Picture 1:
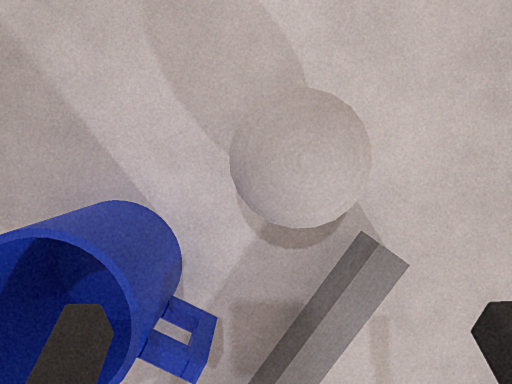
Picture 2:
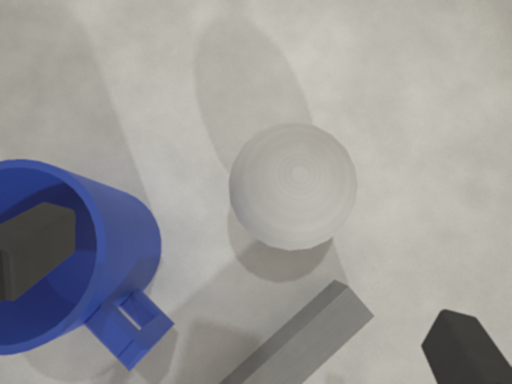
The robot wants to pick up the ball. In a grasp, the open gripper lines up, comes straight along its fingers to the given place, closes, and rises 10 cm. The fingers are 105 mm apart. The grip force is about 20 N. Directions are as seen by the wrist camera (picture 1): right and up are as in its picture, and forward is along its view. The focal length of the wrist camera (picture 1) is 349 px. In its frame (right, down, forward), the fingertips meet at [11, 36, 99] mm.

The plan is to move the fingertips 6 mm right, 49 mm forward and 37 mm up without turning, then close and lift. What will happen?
It slips out of the fingers as they lift.

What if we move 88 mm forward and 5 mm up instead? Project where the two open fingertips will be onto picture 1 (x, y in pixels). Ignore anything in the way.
[177, 251] and [373, 249]
